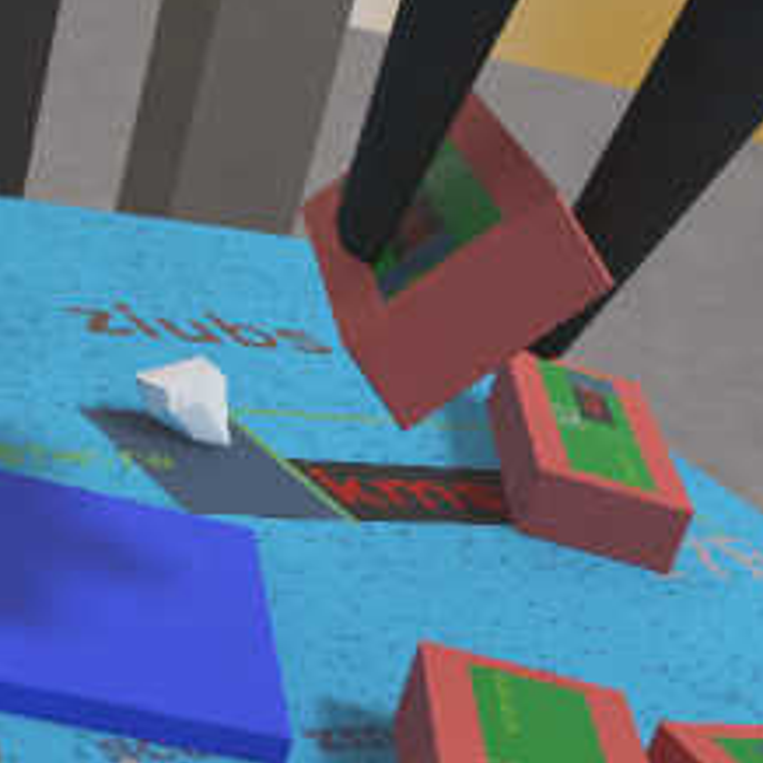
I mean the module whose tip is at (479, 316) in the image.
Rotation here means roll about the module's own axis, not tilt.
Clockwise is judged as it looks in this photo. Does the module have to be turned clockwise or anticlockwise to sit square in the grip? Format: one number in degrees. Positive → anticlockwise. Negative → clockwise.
27.0
